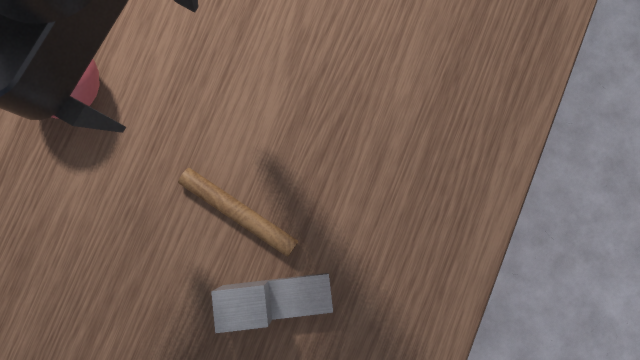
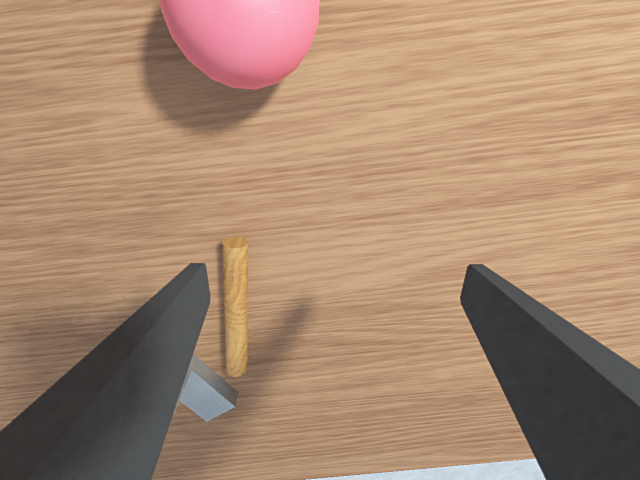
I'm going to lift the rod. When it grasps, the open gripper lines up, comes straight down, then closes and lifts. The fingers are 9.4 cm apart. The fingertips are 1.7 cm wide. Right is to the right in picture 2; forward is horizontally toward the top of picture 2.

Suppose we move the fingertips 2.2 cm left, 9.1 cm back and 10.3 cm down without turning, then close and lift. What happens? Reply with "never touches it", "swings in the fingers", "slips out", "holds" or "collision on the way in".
collision on the way in

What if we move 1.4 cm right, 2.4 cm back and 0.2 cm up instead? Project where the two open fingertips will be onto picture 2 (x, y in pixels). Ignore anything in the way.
(252, 336) and (489, 336)

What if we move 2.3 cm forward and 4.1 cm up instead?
(147, 294) and (548, 295)

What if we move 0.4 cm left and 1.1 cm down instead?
(205, 265) and (442, 266)

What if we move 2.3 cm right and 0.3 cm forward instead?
(270, 272) and (526, 273)

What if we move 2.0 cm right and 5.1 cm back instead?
(272, 381) and (488, 380)

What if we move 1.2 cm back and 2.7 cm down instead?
(228, 271) and (435, 272)

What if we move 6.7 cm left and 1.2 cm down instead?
(45, 265) and (285, 267)
